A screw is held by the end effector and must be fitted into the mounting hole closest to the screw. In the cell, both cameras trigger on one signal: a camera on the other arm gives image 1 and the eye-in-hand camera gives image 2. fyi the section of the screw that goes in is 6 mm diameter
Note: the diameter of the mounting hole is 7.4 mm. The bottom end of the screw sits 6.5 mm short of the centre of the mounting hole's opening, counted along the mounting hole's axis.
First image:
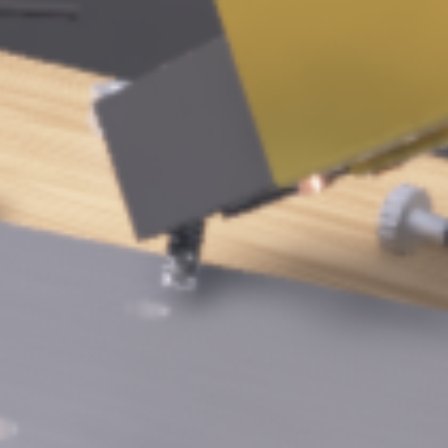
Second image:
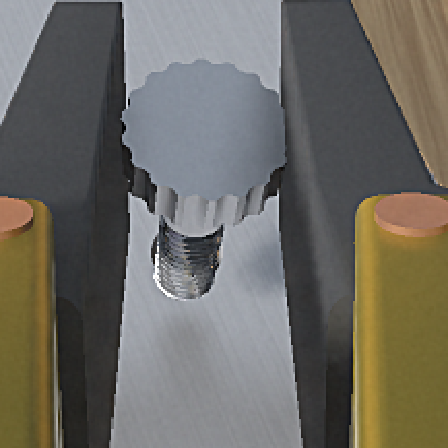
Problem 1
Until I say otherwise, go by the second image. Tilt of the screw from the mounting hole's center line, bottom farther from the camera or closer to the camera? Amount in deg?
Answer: Farther, 1 deg
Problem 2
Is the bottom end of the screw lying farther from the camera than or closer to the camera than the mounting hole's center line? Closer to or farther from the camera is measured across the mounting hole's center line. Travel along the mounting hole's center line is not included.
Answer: Closer
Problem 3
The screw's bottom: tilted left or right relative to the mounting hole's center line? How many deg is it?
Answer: Left, 5 deg
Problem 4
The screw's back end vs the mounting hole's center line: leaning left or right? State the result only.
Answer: Right
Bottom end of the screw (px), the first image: [178, 283]
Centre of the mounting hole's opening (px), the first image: [146, 309]
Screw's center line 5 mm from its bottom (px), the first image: [183, 252]
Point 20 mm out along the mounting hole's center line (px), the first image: [155, 189]
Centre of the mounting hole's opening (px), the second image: [186, 251]
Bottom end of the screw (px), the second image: [183, 275]
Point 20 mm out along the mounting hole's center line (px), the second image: [183, 139]
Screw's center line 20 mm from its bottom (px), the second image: [201, 160]
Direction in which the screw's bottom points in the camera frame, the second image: [-0.08, 0.58, 0.81]
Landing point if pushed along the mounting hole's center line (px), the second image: [184, 308]
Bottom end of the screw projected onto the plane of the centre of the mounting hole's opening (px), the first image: [175, 321]
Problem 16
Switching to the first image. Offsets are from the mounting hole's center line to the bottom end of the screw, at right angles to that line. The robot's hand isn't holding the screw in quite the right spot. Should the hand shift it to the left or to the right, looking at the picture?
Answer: It should shift it to the left.
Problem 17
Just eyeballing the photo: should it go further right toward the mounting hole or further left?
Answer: It should go further left.
